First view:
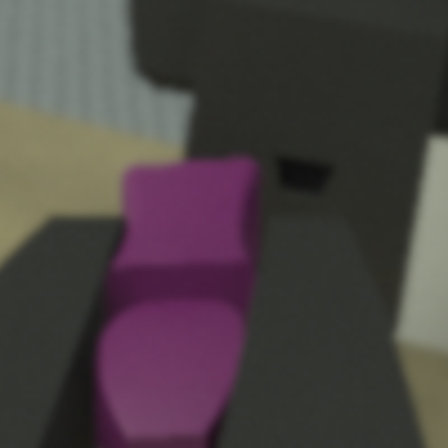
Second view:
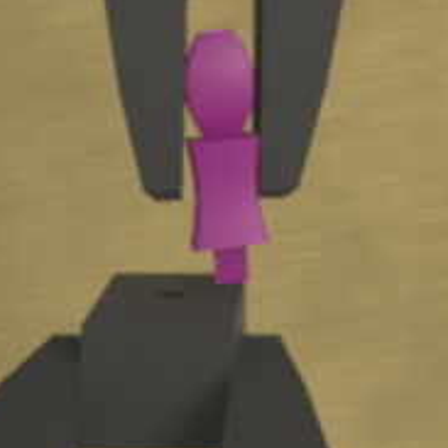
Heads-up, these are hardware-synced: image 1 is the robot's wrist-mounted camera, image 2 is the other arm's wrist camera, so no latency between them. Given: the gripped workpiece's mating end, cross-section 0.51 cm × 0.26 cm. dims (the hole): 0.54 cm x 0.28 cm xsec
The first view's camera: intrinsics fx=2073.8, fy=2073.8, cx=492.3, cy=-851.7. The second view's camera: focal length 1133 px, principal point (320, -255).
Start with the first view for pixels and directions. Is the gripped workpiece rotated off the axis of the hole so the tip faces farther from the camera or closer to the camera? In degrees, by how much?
Closer, 1°
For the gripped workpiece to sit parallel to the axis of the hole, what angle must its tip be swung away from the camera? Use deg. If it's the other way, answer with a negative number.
1
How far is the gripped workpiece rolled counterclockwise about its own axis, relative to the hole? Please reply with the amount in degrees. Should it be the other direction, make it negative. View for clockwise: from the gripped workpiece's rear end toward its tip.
9
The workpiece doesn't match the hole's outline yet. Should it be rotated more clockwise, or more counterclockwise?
It should be rotated more clockwise.
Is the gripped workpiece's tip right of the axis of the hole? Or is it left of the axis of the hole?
Left
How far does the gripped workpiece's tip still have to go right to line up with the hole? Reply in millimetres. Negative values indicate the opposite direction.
9.0
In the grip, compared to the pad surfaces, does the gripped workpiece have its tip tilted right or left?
Left
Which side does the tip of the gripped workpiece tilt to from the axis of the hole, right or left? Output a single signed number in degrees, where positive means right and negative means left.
-5
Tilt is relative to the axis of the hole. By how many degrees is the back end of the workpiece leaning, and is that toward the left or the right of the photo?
5°, toward the right.
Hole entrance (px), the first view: (302, 177)
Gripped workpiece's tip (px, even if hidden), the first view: (194, 181)
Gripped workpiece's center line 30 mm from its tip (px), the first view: (172, 398)
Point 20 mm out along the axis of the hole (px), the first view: (281, 300)
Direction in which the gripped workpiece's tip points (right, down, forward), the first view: [-0.09, -0.02, 1.00]
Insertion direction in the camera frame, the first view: [-0.01, 0.03, 1.00]
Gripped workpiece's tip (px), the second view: (231, 280)
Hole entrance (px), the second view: (170, 294)
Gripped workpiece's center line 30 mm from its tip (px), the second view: (217, 74)
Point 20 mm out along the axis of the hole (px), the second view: (173, 153)
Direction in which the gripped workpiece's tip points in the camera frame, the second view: [0.09, 0.97, -0.22]
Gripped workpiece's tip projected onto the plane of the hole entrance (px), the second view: (231, 291)
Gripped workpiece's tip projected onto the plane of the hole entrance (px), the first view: (197, 172)
